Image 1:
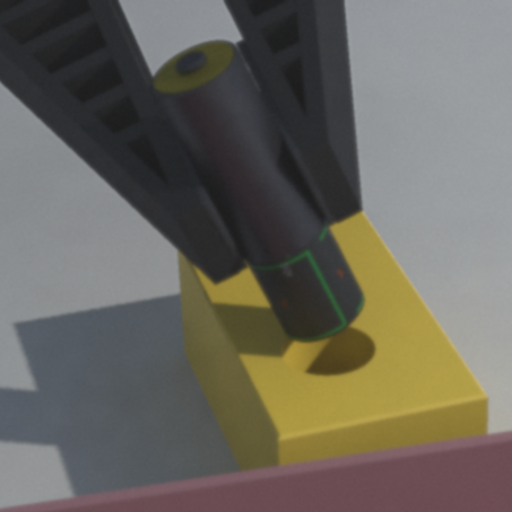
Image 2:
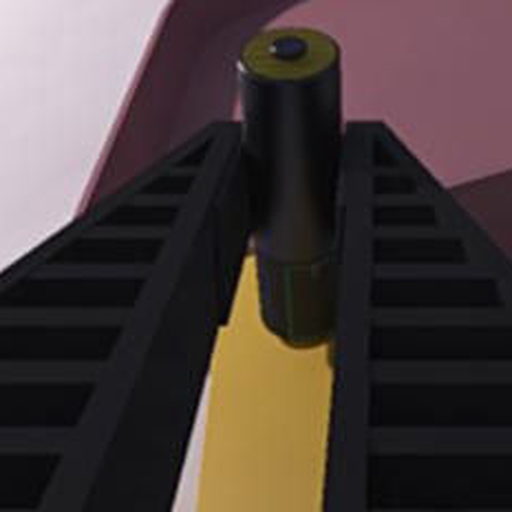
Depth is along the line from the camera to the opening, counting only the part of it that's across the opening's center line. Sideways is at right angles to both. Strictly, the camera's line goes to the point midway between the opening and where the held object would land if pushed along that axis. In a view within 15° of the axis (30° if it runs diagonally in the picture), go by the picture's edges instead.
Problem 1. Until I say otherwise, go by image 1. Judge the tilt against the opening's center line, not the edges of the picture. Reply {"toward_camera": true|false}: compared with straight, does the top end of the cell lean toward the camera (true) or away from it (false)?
{"toward_camera": true}
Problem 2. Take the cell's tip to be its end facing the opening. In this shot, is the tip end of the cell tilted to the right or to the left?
It's tilted to the right.
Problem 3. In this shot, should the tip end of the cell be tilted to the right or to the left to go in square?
It should be tilted to the left.
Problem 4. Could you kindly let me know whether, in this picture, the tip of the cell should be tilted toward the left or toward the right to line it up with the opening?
The tip should be tilted toward the left.
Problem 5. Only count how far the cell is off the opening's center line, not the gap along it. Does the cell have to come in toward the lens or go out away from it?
in
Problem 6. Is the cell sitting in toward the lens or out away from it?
out
